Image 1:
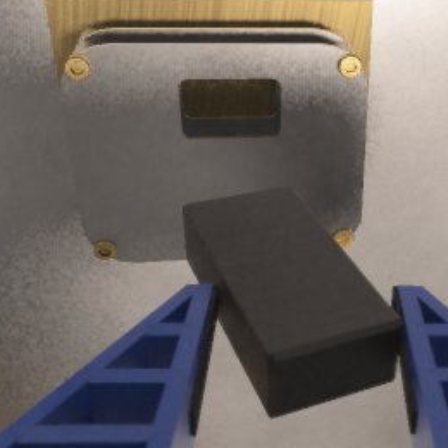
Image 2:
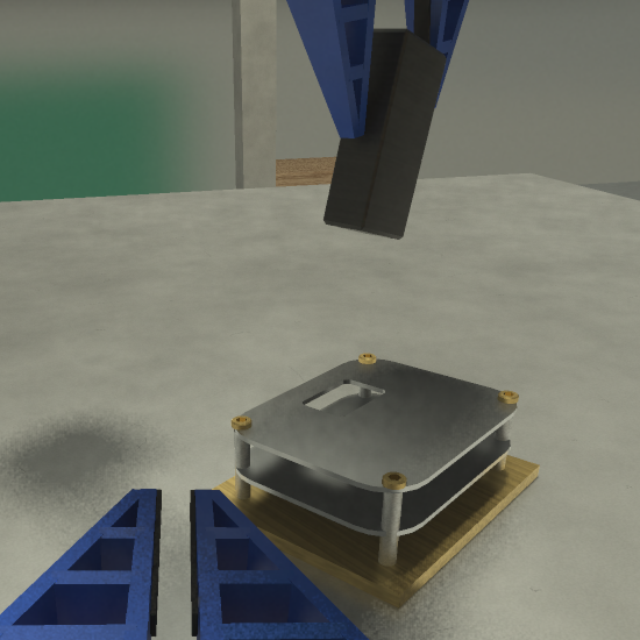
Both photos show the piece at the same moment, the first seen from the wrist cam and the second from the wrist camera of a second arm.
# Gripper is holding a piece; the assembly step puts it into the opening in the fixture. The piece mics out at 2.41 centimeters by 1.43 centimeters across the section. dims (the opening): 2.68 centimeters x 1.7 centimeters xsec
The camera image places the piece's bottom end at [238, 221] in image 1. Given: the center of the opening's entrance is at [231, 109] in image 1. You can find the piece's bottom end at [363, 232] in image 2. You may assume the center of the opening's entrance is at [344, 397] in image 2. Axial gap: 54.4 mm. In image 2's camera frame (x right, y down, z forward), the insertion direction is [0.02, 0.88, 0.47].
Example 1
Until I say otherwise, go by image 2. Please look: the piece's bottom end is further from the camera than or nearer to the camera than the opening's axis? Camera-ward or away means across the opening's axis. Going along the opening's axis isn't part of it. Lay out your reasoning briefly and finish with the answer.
Image 2: tip at [363, 232], opening at [344, 397]
Image 1: tip at [238, 221], opening at [231, 109]
Let g be the gap along the axis, d the offset away from image 2's camera, and s the offset to the right in image 2
s ≈ 3.2 mm
In image 2 it looks 48.7 mm out along the axis: 0.91 g + 0.41 d = 48.7
In image 1 it looks -0.2 mm across the axis (right is positive): 0.85 d + 0.53 s = -0.2
Solving: g = 54.5 mm, d = -2.2 mm
So: Nearer
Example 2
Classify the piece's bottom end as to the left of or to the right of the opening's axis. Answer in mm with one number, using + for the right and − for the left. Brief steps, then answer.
Tip at [363, 232], opening at [344, 397]
Gap along the axis ≈ 54.4 mm
Pushed straight in, it lands at [353, 400]
Its miss has a component of 9.6 px to the right
Scale that way ≈ 3.05 px/mm
Offset = 9.6 / 3.05 = 3.1 mm
So: 3.1
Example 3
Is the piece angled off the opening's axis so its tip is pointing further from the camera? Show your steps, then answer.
If it were straight, the piece would be seen about 78° from end-on
It's seen about 91° from end-on
Its back end leans 91 - 78 = 13° further from the camera, so its tip points nearer to the camera
So: No
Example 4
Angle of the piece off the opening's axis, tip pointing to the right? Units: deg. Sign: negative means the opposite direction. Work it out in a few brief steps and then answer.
Tip at [363, 232]
50 mm back along its center line: [405, 47]
If it were straight, that would be at [373, 39]
The difference has a component of 33.2 px to the right
At about 3.76 px/mm, that's 33.2 / 3.76 = 8.8 mm
Its back end leans asin(8.8 / 50) = 10° that way, so its tip points to the left
So: -10
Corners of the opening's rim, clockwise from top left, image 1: [177, 79], [280, 78], [281, 136], [182, 139]
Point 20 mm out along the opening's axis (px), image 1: [233, 139]
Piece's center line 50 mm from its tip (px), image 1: [334, 366]
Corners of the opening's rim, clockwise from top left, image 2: [299, 403], [346, 378], [388, 390], [342, 417]
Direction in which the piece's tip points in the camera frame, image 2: [-0.19, 0.94, 0.28]
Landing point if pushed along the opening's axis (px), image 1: [231, 122]
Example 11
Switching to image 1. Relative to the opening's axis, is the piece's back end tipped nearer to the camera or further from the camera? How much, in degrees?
Further, 2°
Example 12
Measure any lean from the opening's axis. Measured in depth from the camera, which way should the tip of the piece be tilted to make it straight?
Away from the camera
